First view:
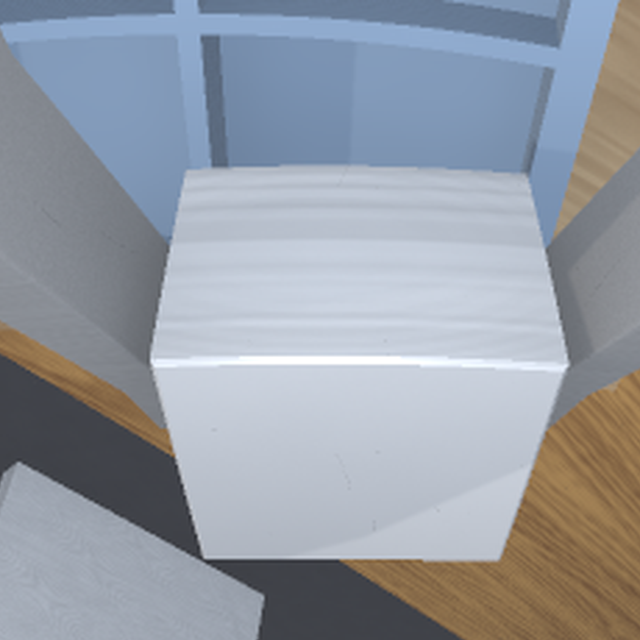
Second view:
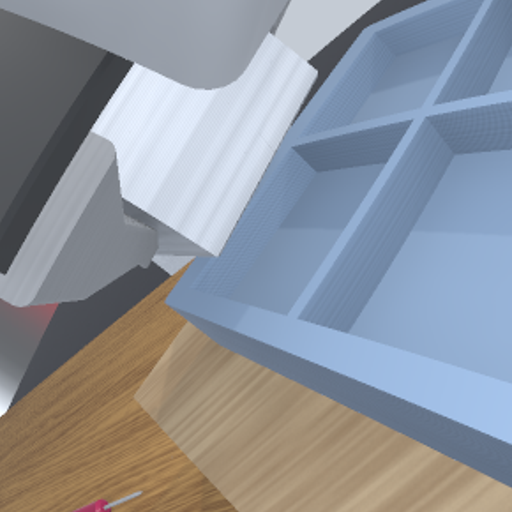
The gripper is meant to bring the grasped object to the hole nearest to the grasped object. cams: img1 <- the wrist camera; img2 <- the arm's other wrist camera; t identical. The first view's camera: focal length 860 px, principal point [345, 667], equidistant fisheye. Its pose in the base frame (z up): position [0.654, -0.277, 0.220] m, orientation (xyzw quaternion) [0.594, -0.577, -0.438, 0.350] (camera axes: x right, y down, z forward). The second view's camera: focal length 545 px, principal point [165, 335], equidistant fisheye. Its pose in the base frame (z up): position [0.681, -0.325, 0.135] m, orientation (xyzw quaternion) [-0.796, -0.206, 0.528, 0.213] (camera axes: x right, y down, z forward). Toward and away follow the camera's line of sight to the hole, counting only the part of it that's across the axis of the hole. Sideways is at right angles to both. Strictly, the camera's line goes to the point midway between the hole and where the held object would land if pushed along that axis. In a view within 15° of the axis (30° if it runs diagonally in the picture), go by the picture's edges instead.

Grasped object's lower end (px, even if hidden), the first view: [353, 282]
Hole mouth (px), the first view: [367, 178]
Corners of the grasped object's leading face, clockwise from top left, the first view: [191, 170], [521, 175], [478, 377], [223, 375]
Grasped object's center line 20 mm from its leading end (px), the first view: [354, 357]
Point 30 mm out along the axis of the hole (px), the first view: [349, 274]
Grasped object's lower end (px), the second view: [225, 172]
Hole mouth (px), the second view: [290, 211]
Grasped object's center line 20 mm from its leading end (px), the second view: [169, 134]
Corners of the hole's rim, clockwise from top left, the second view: [291, 146], [414, 119], [286, 315], [189, 288]
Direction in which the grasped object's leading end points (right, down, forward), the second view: [0.82, 0.46, 0.35]
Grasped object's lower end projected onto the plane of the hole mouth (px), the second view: [269, 212]
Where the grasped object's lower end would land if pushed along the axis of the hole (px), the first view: [363, 224]
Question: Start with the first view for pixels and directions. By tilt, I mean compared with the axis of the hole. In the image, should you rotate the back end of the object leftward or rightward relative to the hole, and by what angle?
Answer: Leftward, 7°
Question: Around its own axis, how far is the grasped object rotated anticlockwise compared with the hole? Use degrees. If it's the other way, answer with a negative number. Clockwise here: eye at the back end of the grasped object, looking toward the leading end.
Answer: 1
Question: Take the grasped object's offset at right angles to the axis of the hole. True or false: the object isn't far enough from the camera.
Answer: False
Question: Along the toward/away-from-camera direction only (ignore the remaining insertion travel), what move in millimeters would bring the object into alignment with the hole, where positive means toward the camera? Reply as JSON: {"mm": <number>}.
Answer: {"mm": 12.4}
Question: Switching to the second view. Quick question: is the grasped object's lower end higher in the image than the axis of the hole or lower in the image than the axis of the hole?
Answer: Lower
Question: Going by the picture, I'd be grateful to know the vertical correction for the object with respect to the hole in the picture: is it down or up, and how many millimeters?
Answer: Up, 4.5 mm
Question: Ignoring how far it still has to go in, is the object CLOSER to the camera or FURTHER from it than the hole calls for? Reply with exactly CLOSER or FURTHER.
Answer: FURTHER
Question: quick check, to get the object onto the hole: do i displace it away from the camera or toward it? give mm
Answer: toward the camera, 11.5 mm
